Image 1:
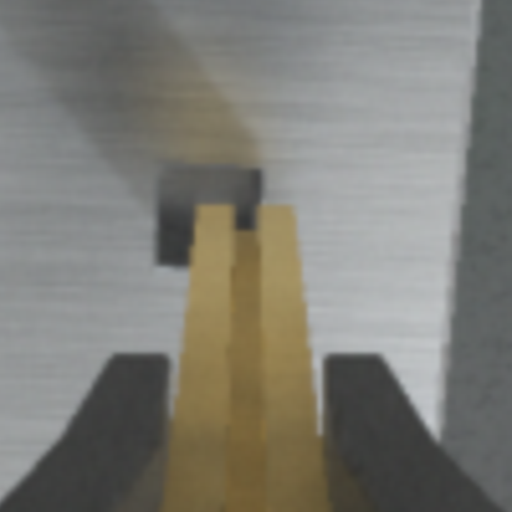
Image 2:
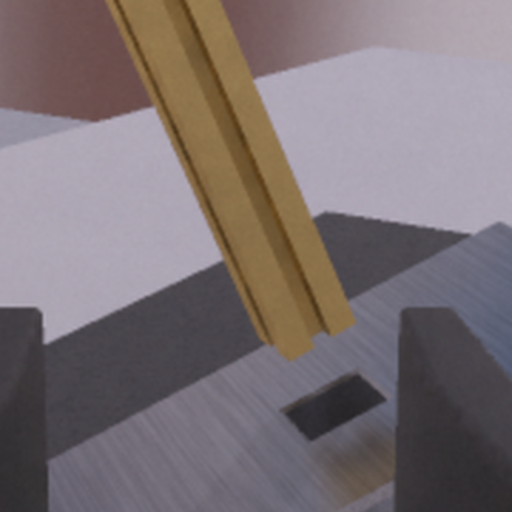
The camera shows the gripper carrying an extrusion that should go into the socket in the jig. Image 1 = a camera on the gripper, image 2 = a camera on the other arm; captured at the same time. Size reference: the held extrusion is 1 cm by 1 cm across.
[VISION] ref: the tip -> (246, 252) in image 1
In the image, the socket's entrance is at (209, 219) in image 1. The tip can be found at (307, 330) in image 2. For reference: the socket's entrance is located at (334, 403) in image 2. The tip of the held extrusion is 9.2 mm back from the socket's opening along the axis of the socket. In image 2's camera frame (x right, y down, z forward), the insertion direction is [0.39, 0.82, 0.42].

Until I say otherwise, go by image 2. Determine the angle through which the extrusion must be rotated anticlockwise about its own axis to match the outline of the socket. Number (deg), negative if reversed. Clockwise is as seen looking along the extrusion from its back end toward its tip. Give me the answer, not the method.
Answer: -4
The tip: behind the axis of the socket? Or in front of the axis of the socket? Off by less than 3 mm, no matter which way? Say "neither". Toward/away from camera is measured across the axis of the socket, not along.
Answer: Behind
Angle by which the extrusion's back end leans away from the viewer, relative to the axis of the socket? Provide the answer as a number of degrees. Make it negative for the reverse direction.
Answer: -2
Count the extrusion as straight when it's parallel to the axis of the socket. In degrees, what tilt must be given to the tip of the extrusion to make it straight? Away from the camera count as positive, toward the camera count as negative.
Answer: -2°
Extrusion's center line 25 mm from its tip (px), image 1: (246, 309)
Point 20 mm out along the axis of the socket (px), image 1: (214, 262)
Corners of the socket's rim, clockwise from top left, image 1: (160, 166), (264, 171), (258, 272), (155, 267)
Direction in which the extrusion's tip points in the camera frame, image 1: [0.00, -0.31, 0.95]
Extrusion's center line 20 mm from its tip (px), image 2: (249, 198)
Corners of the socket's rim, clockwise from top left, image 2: (282, 409), (356, 370), (388, 397), (311, 439)
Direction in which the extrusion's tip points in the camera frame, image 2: [0.38, 0.80, 0.46]
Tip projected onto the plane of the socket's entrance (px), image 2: (333, 389)
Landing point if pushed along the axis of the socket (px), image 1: (243, 233)
